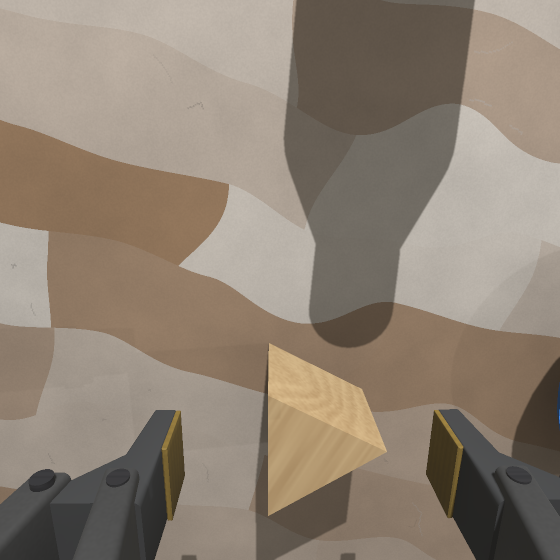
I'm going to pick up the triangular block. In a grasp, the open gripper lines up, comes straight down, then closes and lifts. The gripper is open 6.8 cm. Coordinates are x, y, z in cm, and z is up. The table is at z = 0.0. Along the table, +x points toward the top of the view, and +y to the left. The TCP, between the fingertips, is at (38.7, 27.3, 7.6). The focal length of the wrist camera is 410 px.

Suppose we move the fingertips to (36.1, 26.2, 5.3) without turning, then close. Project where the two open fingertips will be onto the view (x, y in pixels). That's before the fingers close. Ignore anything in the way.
(233, 461) and (428, 460)

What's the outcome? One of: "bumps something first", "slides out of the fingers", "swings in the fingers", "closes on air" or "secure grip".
closes on air
